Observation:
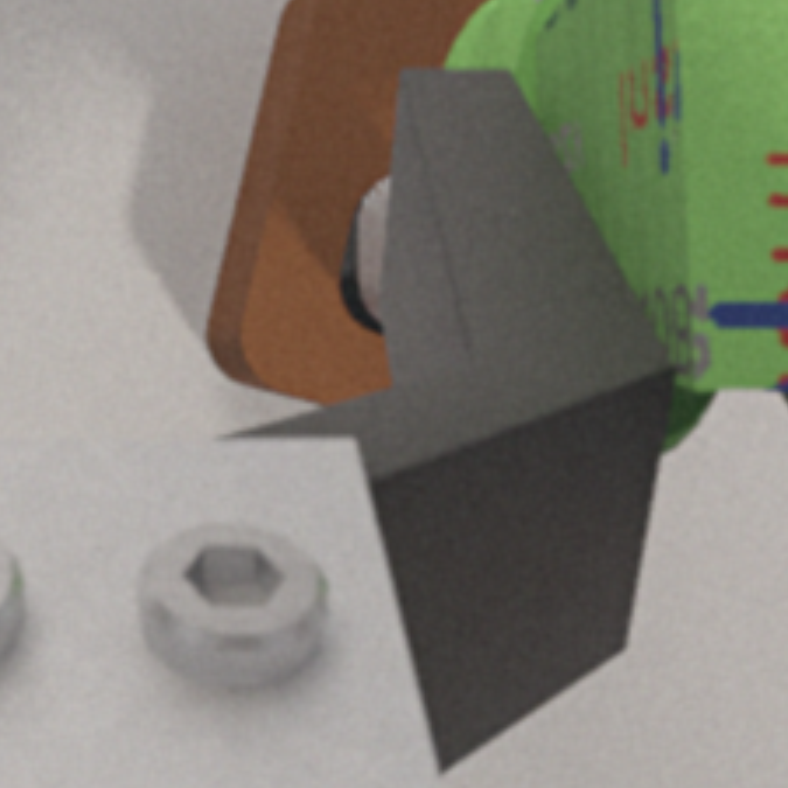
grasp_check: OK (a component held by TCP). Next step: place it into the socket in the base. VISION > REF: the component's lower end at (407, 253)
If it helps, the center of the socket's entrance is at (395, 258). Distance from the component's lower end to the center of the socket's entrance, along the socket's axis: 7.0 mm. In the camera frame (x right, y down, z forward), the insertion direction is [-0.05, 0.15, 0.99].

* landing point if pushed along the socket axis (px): (387, 257)
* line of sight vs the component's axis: 11.8 degrees
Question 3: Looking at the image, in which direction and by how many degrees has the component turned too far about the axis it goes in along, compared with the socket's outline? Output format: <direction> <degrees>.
counterclockwise 13.9
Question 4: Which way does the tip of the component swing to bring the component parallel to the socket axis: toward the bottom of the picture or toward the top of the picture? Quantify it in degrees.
up, 0.7 degrees
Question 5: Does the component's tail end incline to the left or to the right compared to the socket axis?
left
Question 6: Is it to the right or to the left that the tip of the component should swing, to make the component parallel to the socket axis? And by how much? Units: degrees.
left, 2.6 degrees
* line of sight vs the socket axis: 13.8 degrees
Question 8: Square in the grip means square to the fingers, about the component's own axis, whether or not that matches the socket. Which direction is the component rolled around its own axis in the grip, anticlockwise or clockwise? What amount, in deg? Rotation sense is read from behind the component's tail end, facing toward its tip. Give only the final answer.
0.0 degrees
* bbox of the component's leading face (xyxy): [359, 180, 455, 327]
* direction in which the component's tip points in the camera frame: [-0.01, 0.16, 0.99]
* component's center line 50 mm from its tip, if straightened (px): (630, 209)
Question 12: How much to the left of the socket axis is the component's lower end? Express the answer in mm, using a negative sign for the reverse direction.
0.7
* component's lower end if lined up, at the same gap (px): (415, 254)
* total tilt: 2.7 degrees
